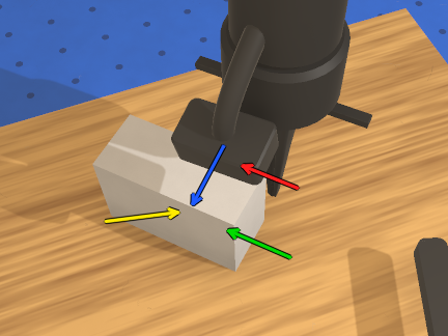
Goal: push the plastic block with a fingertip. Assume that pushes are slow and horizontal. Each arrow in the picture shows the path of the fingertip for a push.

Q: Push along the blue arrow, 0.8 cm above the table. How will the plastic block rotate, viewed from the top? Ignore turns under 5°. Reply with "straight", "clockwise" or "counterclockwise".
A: straight
